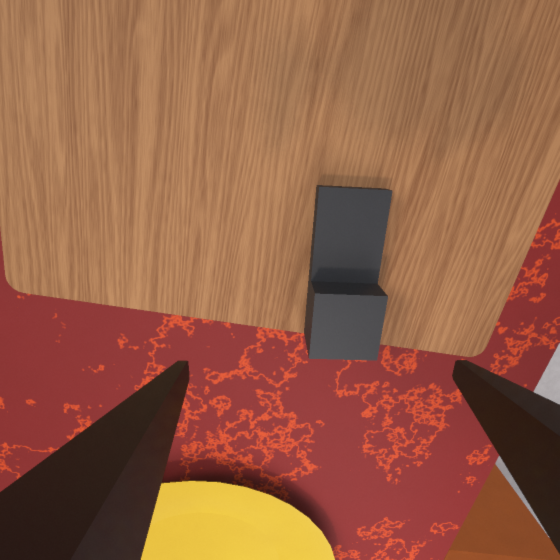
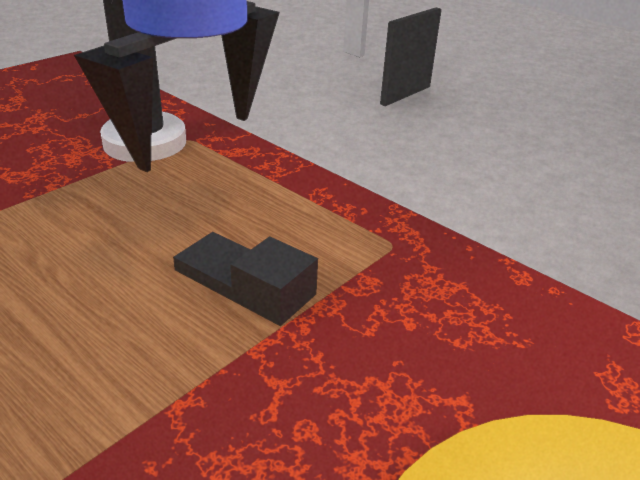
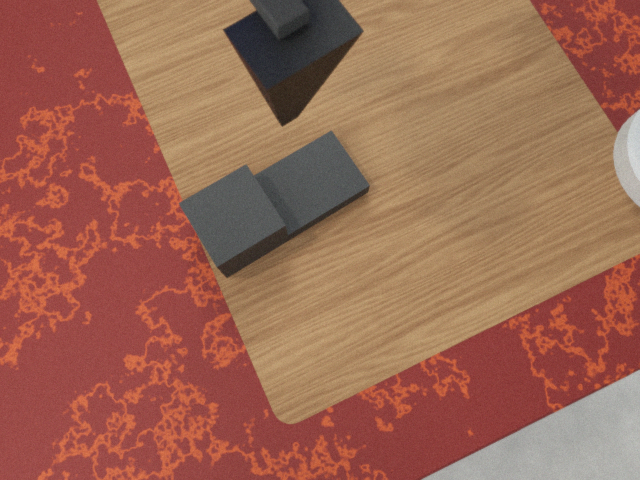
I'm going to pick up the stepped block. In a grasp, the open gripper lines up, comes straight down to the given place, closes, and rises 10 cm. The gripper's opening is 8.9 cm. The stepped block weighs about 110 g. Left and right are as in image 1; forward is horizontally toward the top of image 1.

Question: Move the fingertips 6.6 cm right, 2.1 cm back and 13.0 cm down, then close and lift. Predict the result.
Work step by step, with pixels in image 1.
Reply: Open fingertips: (325, 285) and (448, 286)
Their height above the table: 0.5 cm
Way in: a finger hits the stepped block at (332, 306).
Answer: A finger hits the stepped block on the way in.

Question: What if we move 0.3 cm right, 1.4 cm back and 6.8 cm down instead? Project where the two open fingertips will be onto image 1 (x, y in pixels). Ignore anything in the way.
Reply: (225, 315) and (391, 315)

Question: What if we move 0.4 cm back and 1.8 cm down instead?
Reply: (200, 349) and (429, 349)

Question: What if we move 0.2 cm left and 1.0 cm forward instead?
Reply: (180, 343) and (453, 342)

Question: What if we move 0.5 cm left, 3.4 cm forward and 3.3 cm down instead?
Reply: (187, 244) and (413, 246)

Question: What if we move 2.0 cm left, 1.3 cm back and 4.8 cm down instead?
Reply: (170, 334) and (357, 334)

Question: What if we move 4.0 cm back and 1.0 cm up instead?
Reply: (191, 484) and (446, 481)

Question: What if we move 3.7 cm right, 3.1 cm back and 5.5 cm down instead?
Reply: (289, 355) and (459, 355)

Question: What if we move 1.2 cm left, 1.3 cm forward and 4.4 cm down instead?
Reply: (180, 285) and (381, 285)
